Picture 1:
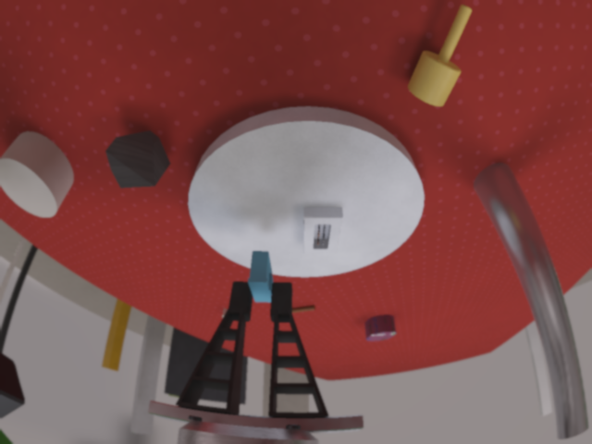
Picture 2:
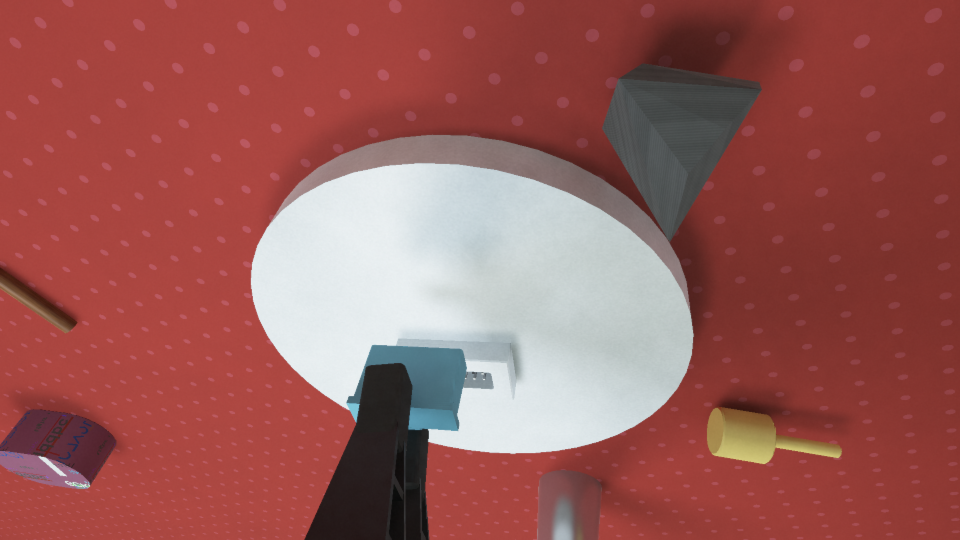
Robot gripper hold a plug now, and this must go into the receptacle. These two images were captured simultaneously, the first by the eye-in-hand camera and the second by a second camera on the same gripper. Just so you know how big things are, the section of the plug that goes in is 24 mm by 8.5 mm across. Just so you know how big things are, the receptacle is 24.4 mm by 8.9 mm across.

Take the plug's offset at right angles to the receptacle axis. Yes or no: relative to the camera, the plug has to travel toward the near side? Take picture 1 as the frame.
Yes
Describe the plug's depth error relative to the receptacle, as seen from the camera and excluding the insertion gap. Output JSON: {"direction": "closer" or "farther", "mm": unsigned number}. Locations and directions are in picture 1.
{"direction": "farther", "mm": 2}
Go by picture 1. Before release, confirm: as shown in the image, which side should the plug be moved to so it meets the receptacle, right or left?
Right
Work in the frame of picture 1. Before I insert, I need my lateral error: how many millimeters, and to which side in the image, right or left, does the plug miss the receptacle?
32 mm, left
